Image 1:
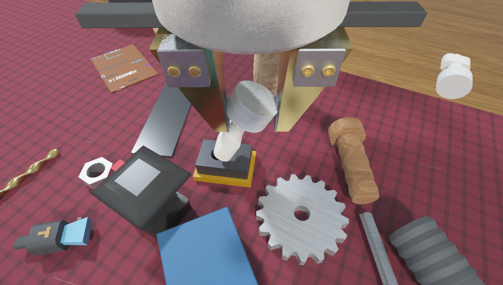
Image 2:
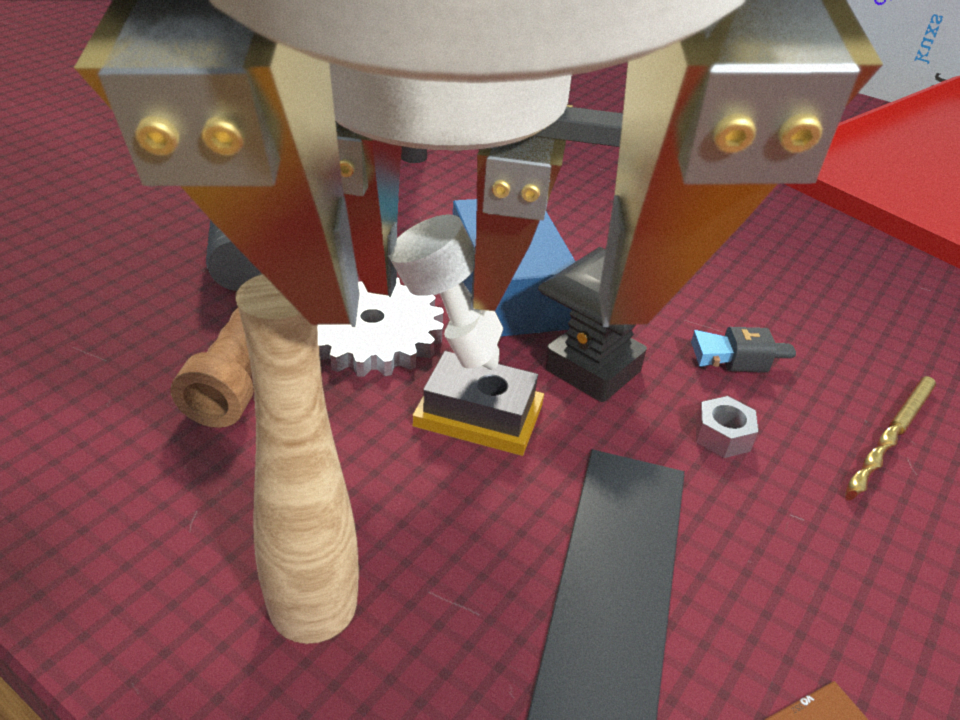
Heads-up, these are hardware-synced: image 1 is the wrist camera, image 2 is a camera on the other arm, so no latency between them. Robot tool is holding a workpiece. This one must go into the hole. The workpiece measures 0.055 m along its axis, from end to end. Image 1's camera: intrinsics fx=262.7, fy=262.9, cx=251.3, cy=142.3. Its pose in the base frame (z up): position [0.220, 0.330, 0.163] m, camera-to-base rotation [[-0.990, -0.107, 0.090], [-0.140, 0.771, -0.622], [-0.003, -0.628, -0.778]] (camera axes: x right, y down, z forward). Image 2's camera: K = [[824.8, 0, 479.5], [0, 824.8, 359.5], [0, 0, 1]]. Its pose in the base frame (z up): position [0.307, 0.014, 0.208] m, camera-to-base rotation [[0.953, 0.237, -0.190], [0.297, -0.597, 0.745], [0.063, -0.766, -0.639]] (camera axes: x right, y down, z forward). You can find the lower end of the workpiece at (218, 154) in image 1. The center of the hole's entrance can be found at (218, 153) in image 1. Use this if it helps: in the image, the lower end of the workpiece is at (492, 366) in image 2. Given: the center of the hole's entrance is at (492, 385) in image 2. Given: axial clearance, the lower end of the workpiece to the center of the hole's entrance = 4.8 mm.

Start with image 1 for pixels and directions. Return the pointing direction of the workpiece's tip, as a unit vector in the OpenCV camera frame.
[-0.46, 0.57, 0.68]
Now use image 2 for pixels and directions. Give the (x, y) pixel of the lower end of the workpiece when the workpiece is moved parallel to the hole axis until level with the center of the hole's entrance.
(491, 376)
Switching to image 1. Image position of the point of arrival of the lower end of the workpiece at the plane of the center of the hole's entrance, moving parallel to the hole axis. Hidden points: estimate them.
(219, 158)
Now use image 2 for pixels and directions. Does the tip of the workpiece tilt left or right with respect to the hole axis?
Right
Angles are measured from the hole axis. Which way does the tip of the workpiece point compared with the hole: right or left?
Right
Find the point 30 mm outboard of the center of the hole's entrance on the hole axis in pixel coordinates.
(499, 316)
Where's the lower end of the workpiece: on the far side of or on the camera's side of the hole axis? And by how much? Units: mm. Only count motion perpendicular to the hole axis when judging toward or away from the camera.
4.6 mm to the far side
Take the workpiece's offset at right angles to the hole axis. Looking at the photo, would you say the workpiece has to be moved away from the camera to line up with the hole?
No
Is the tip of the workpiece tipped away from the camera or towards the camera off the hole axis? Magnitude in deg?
1° towards
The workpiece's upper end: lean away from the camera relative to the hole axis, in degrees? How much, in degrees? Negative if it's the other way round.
1
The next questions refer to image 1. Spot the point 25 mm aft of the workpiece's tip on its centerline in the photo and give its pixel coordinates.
(234, 132)
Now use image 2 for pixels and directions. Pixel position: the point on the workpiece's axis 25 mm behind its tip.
(463, 311)
